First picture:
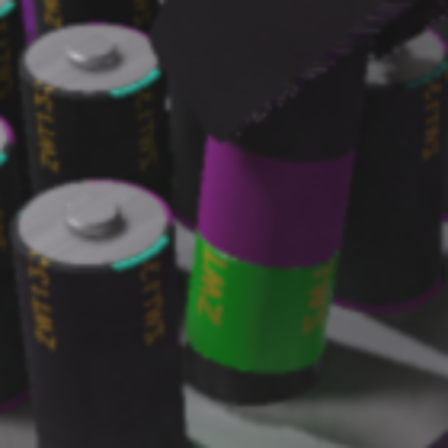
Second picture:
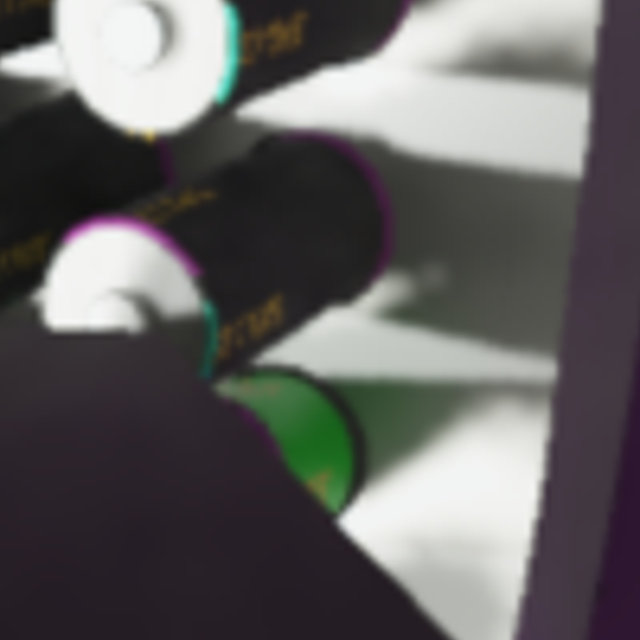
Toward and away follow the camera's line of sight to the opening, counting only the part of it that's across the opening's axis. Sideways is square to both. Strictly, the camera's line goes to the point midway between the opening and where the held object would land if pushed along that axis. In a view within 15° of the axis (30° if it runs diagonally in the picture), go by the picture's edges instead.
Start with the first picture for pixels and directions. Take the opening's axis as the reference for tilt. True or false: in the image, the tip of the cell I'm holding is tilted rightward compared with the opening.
False
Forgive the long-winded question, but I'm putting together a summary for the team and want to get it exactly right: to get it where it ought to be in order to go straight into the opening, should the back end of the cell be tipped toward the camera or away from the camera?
Toward
